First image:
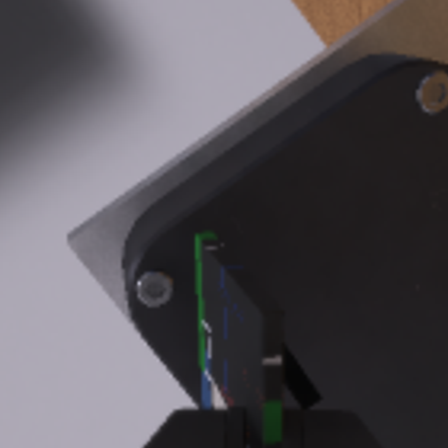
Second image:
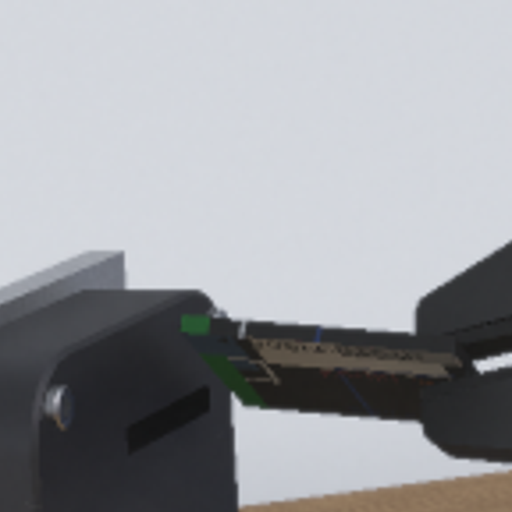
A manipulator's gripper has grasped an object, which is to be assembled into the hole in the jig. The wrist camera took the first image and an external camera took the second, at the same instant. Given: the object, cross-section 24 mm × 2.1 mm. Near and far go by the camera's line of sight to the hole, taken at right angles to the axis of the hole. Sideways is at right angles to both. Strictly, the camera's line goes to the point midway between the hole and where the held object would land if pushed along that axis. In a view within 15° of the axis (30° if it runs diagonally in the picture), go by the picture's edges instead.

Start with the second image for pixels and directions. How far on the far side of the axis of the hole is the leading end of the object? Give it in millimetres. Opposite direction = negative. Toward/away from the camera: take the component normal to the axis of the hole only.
6

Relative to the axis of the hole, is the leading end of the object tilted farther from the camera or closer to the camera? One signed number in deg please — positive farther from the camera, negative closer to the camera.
-0.6

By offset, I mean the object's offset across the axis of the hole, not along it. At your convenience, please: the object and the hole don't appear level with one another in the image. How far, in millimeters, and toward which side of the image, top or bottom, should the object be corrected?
Toward the bottom, 7 mm

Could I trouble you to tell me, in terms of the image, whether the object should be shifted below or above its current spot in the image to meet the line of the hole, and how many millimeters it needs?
Below, 7 mm

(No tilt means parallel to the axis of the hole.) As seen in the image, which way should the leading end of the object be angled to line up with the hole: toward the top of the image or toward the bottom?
bottom

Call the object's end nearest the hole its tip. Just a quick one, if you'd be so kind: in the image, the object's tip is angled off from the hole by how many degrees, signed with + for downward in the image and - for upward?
-4.0°

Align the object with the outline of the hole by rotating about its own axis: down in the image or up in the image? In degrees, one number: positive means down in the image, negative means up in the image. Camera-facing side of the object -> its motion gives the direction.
32.4

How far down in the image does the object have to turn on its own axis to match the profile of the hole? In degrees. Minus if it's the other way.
32.4
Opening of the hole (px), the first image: (267, 338)
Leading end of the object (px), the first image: (206, 326)
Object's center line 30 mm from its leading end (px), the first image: (267, 426)
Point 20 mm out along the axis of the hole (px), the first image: (302, 403)
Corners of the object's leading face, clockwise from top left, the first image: (194, 233), (211, 231), (217, 410), (202, 412)
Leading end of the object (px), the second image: (213, 362)
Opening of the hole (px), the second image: (169, 419)
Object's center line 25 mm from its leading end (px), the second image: (422, 379)
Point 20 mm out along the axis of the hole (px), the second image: (336, 421)
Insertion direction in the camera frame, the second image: [-0.89, 0.00, 0.46]
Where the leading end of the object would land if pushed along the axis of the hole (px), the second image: (190, 361)
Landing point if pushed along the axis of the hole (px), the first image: (204, 318)

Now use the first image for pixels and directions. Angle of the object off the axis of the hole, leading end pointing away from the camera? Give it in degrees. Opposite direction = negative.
0.5

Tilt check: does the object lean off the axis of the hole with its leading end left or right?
Left

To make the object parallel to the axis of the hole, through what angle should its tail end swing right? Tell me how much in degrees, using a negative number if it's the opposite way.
-4.0
